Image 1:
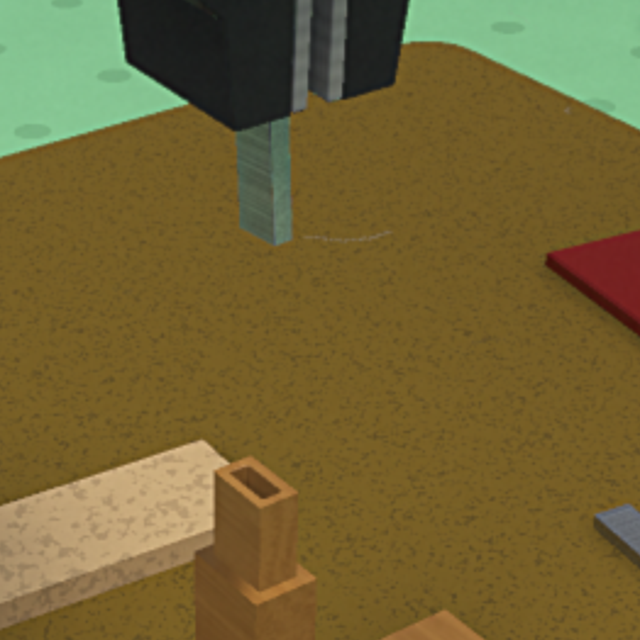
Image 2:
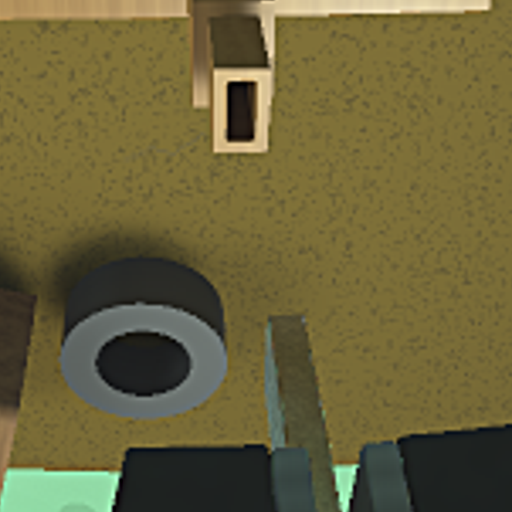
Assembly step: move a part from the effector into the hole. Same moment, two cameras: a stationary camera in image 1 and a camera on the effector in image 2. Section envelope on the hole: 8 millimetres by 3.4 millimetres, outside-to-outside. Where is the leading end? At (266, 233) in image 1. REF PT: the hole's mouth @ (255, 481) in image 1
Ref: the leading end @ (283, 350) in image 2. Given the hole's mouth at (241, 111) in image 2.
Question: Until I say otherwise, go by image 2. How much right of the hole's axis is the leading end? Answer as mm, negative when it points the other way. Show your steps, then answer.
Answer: Leading end at (283, 350), hole at (241, 111)
Gap along the axis ≈ 38.2 mm
Pushed straight in, it lands at (249, 115)
Its miss has a component of 7.2 px right
Scale that way ≈ 8.73 px/mm
Offset = 7.2 / 8.73 = 0.8 mm
Answer: 0.8
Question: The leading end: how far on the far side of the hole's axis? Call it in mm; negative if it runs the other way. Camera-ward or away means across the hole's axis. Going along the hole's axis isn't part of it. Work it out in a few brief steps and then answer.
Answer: Image 2: leading end at (283, 350), hole at (241, 111)
Image 1: leading end at (266, 233), hole at (255, 481)
Let g be the gap along the axis, d the offset away from image 2's camera, and s the offset to the right in image 2
s ≈ 0.8 mm
In image 2 it looks 20.2 mm out along the axis: 0.51 g + 0.86 d - 0.01 s = 20.2
In image 1 it looks 31.5 mm out along the axis: 0.82 g - 0.4 d + 0.4 s = 31.5
Solving: g = 38.4 mm, d = 0.7 mm
Answer: 0.7
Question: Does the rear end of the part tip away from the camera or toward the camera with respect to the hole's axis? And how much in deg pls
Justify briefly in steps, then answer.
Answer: Leading end at (283, 350)
10 mm back along its center line: (296, 434)
If it were straight, that would be at (296, 441)
The difference has a component of 5.9 px toward the camera
At about 8.29 px/mm, that's 5.9 / 8.29 = 0.7 mm
Its rear end leans asin(0.7 / 10) = 4° that way, so its leading end points away from the camera
Answer: 4° toward
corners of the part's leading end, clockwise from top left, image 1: (238, 227), (258, 220), (293, 239), (274, 245)
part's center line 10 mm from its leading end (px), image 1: (263, 159)
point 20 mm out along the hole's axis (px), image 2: (255, 216)
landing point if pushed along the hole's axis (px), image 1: (263, 481)
